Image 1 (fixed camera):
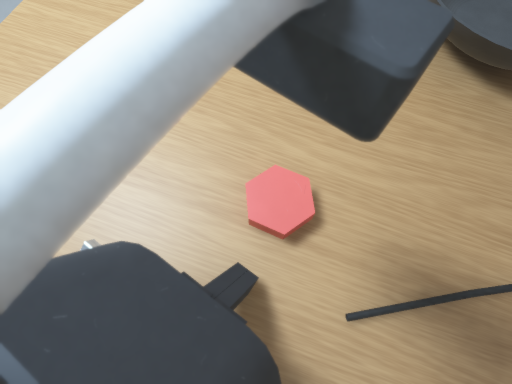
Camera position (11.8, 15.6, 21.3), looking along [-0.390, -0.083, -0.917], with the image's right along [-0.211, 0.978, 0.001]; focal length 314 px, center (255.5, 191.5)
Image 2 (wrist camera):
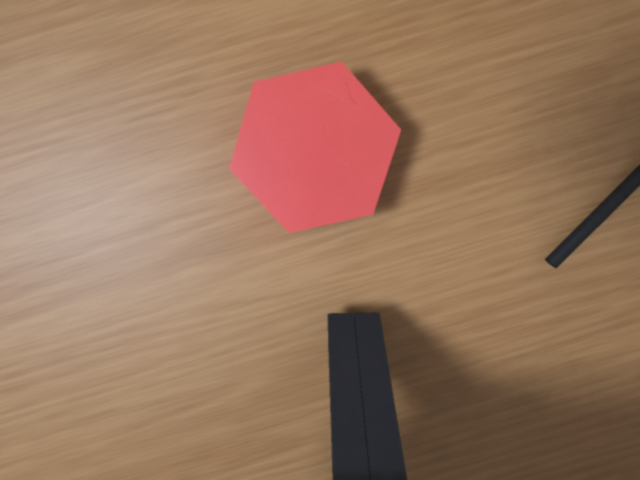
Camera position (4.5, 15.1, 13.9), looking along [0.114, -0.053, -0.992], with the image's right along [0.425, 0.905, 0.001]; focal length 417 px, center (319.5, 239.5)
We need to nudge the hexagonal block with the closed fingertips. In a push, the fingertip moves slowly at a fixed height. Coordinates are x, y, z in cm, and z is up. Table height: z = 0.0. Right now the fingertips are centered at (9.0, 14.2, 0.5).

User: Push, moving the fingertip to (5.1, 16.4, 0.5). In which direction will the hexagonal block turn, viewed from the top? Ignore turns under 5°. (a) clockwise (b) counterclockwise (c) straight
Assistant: b

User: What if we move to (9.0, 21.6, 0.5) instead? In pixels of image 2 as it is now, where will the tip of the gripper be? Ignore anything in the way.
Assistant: (559, 230)

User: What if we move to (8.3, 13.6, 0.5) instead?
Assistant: (326, 313)

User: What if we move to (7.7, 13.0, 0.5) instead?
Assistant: (304, 303)

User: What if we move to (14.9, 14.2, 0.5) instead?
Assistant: (422, 469)
